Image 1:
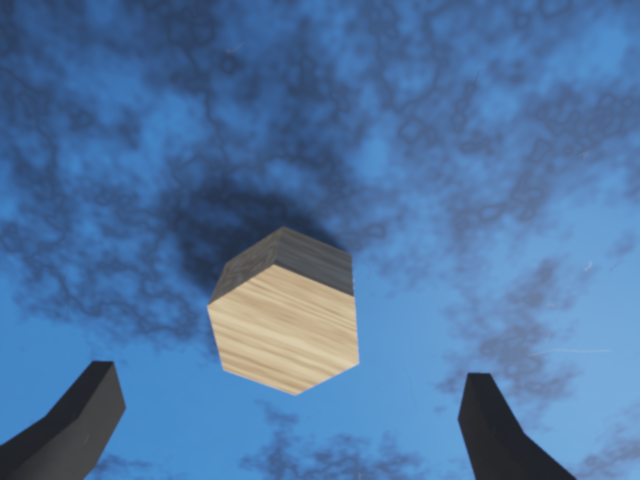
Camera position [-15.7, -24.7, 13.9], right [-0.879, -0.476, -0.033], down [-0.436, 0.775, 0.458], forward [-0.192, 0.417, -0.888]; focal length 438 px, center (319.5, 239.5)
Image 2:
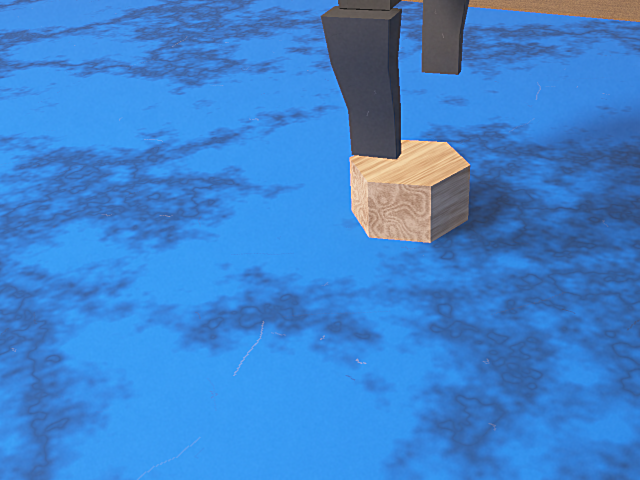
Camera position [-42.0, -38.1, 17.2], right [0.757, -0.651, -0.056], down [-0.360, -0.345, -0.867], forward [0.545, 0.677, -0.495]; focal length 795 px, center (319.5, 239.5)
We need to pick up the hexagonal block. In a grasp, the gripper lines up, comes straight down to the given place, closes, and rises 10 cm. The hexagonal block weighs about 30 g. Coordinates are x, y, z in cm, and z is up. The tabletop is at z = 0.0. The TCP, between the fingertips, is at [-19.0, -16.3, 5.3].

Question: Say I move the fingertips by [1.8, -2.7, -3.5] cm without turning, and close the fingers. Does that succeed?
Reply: No

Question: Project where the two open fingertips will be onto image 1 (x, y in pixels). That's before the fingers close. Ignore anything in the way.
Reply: [140, 223] and [440, 231]

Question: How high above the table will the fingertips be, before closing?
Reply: 1.8 cm

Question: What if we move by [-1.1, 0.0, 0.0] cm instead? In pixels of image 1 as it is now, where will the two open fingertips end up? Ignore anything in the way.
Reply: [157, 400] and [494, 411]
